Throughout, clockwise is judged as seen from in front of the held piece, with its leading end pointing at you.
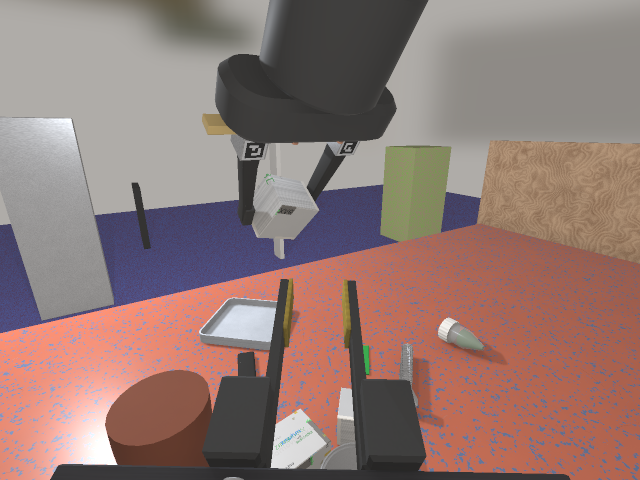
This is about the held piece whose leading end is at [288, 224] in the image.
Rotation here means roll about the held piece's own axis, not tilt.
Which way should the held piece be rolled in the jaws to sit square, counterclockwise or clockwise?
Counterclockwise
